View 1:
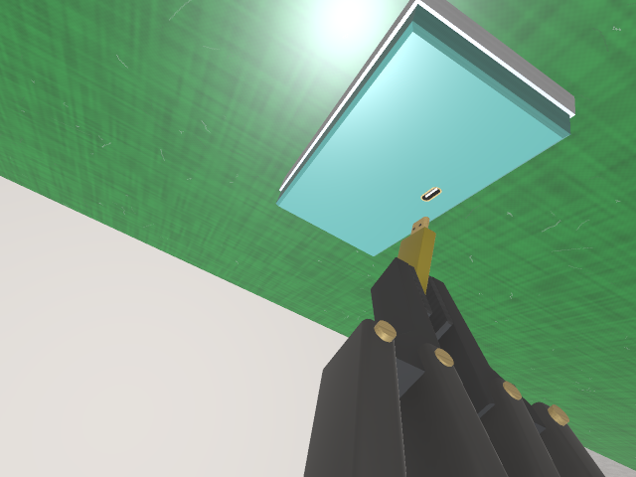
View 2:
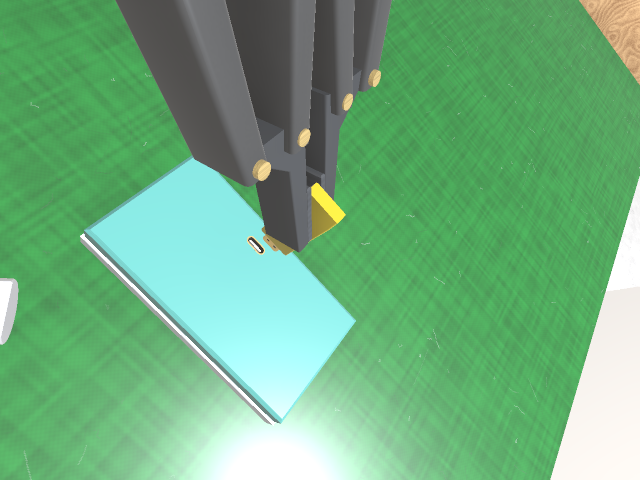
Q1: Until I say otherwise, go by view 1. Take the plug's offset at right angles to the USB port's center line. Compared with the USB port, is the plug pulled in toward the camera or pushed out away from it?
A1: Pushed out
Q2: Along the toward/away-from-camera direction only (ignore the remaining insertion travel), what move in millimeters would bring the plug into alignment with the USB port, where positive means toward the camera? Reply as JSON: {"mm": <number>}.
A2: {"mm": 2.7}
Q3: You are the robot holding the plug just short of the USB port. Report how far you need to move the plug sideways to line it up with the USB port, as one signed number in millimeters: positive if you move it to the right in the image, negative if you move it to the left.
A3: +1.6 mm
